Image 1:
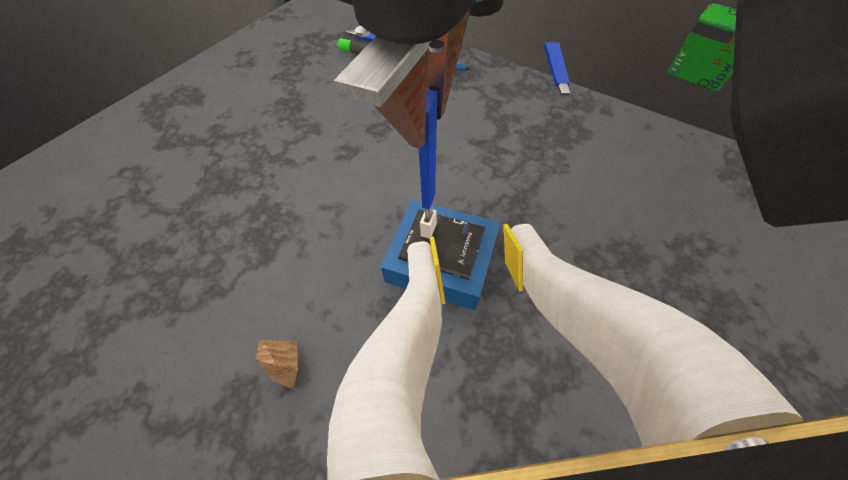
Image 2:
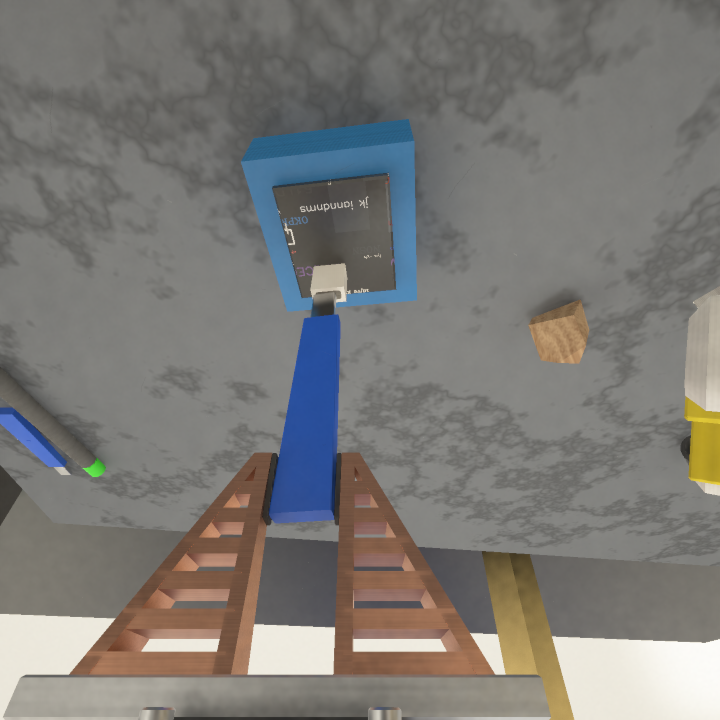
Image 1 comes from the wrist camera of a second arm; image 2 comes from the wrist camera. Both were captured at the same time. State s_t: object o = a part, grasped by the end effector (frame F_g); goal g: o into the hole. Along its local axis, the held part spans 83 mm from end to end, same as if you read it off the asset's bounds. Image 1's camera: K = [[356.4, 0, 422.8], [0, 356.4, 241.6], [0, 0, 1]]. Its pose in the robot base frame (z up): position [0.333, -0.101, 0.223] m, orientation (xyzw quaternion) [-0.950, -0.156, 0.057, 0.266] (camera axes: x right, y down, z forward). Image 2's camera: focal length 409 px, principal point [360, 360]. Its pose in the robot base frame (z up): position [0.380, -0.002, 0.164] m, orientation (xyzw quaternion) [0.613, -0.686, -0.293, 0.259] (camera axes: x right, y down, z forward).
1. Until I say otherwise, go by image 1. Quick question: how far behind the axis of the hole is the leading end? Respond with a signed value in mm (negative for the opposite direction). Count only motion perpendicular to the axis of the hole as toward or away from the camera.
1.3
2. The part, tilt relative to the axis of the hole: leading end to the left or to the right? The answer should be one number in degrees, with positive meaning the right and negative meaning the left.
0
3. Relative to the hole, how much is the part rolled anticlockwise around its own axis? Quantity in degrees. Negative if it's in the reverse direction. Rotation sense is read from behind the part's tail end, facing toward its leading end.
2
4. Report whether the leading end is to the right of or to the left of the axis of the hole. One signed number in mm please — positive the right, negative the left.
0.4
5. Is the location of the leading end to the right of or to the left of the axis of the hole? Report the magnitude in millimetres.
right, 0.4 mm
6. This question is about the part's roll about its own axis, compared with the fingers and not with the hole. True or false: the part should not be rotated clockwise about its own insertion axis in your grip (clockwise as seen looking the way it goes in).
False
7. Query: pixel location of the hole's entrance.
[428, 216]
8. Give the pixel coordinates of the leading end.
[429, 214]
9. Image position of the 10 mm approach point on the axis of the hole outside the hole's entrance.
[428, 206]
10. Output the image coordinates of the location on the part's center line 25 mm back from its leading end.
[428, 188]
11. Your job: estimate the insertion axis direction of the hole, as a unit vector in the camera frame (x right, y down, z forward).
[0.02, 0.52, 0.85]
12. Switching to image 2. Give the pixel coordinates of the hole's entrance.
[328, 295]
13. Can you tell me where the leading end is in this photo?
[324, 296]
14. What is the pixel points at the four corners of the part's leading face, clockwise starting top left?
[313, 294], [334, 291], [336, 297], [315, 300]
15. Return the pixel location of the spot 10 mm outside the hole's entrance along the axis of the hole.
[326, 312]
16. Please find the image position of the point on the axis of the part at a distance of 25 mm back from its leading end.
[320, 342]
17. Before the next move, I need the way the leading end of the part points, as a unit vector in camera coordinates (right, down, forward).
[0.00, -0.72, 0.69]
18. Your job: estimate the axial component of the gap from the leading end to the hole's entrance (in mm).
0.1 mm
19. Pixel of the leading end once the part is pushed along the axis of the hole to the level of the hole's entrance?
[324, 295]
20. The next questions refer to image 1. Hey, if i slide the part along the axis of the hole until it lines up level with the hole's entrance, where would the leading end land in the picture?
[429, 214]
